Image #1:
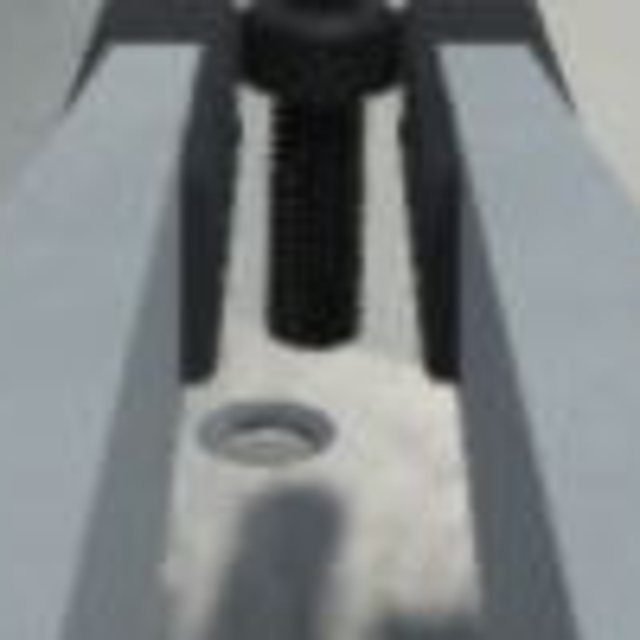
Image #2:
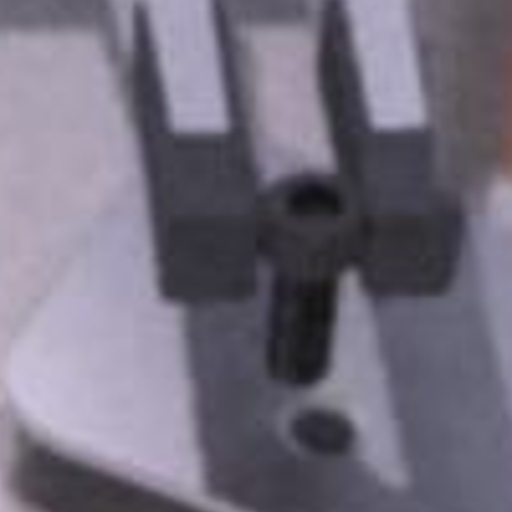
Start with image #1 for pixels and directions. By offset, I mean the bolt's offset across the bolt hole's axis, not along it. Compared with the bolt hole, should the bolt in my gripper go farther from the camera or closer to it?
It should go farther from the camera.
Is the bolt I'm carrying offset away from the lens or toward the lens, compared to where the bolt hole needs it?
It's offset toward the lens.
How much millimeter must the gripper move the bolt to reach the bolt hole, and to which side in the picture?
4 mm to the left
